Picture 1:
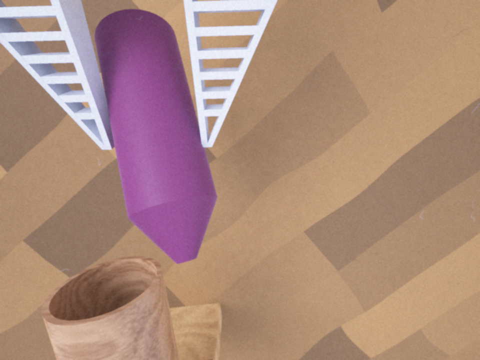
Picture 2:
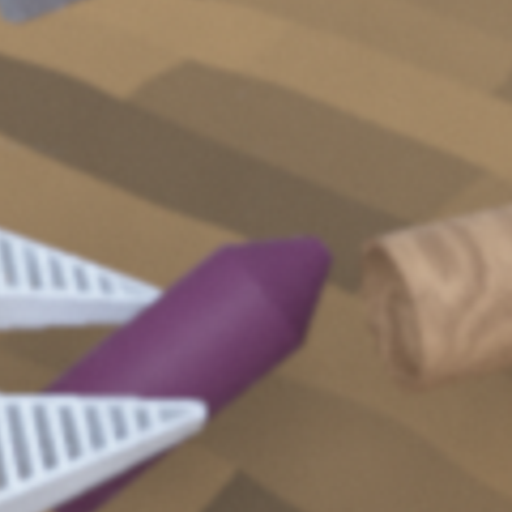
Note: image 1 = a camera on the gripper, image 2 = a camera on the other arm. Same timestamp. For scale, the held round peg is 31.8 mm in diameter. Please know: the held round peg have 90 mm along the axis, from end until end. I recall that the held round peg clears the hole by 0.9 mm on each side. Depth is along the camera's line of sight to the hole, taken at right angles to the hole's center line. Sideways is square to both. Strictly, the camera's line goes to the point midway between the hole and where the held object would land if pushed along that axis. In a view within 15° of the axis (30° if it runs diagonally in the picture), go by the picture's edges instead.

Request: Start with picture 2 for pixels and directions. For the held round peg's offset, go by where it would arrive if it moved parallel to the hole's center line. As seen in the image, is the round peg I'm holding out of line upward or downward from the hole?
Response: upward
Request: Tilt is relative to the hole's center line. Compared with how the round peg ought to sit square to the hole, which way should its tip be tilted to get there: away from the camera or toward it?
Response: Away from the camera
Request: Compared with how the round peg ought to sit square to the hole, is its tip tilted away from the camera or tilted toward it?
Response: Toward it
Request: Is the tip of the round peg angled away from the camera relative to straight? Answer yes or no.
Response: no
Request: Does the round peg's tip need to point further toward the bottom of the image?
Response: Yes
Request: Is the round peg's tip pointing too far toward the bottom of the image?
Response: No
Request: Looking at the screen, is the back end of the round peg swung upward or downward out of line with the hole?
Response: downward
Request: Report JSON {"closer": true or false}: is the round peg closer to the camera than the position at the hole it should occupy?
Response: {"closer": false}
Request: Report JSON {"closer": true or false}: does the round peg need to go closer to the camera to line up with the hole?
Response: {"closer": true}
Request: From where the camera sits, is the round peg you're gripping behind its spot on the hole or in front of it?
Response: Behind
